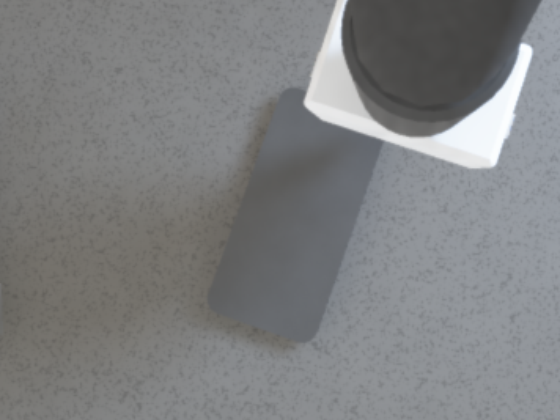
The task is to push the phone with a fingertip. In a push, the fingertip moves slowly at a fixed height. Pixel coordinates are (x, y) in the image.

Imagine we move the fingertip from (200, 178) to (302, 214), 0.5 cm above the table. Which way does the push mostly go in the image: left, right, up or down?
right

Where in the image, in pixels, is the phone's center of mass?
(298, 213)

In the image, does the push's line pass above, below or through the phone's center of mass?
Through it

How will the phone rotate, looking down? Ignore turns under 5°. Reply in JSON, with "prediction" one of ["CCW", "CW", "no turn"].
{"prediction": "no turn"}
